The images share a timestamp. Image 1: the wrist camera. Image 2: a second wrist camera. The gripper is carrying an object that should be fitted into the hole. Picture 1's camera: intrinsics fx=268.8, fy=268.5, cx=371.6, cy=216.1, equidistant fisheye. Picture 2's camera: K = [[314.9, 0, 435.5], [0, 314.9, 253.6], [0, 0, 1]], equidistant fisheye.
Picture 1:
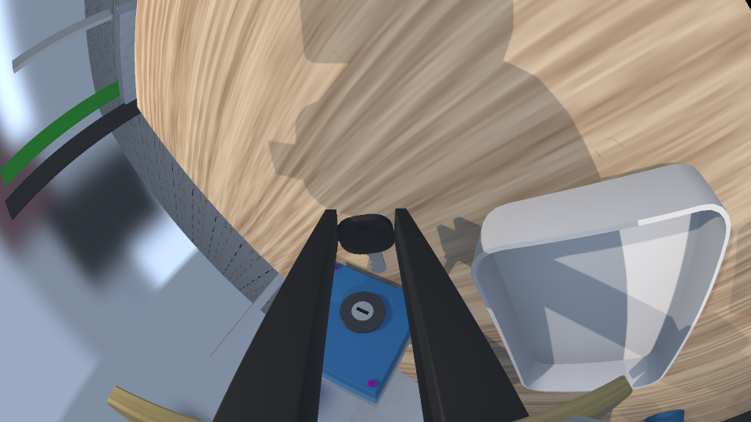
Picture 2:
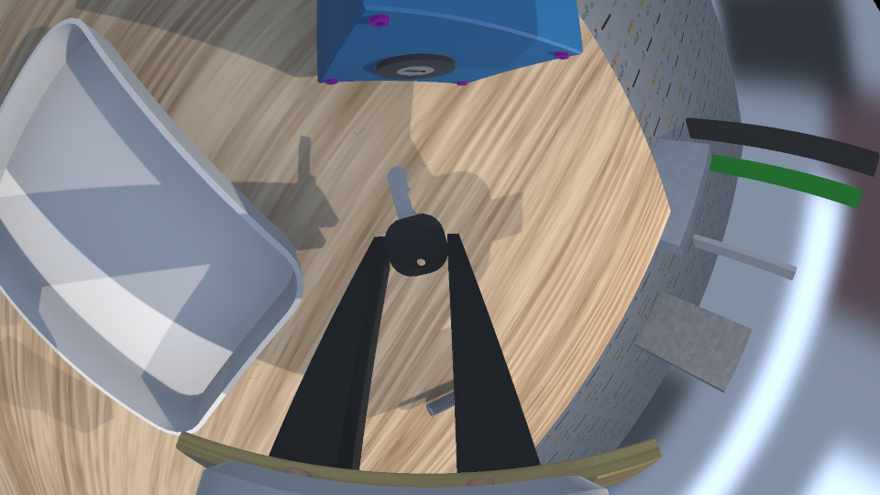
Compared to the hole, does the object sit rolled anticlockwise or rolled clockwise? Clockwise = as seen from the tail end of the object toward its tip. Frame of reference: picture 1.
Anticlockwise
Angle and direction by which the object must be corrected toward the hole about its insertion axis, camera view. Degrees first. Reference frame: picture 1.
29° clockwise
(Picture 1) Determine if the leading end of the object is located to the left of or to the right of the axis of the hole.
Right
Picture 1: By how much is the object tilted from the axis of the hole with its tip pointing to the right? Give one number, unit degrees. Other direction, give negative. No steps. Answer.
11
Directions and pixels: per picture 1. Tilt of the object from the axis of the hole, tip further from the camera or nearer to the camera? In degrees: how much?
5° further
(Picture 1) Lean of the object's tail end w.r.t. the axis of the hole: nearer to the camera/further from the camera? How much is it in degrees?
5° nearer
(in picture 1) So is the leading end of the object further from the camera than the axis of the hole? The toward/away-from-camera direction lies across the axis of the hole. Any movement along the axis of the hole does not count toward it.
Yes
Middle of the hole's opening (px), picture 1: (362, 310)
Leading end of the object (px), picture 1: (379, 271)
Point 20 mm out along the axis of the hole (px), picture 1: (361, 296)
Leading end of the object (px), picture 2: (395, 166)
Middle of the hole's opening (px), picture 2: (415, 71)
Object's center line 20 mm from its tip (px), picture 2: (407, 212)
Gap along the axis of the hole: 39 mm
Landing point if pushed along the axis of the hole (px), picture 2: (389, 76)
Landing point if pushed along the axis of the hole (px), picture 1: (378, 302)
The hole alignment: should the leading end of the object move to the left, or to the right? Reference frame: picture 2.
Right
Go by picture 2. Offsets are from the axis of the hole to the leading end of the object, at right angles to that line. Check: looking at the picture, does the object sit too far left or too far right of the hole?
Too far left
